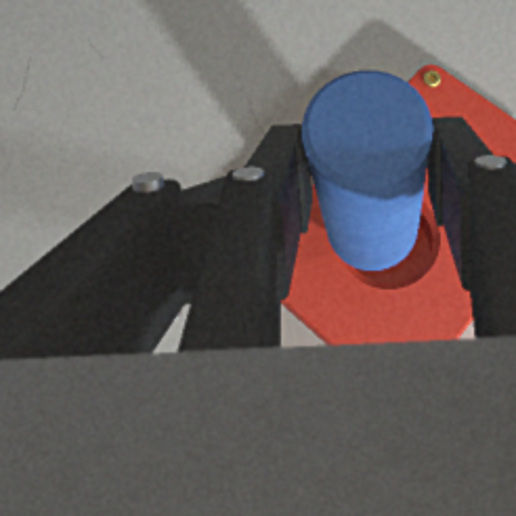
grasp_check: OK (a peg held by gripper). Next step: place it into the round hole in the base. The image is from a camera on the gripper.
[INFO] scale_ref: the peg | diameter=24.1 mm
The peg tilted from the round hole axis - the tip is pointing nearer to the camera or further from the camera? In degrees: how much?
0 degrees
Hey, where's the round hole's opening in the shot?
(388, 237)
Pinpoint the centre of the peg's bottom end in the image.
(372, 226)
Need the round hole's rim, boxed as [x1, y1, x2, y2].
[344, 195, 433, 281]
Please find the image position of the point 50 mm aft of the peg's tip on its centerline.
(368, 155)
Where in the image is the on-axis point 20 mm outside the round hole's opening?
(388, 215)
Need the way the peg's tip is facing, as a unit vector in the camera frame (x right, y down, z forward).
[0.03, 0.42, 0.91]
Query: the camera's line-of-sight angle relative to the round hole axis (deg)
16 degrees
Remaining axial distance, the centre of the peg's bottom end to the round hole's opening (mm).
7.8 mm
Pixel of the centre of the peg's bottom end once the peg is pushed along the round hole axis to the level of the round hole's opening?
(372, 235)
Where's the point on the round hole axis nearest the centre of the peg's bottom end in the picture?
(388, 229)
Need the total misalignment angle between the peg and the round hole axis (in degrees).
0 degrees
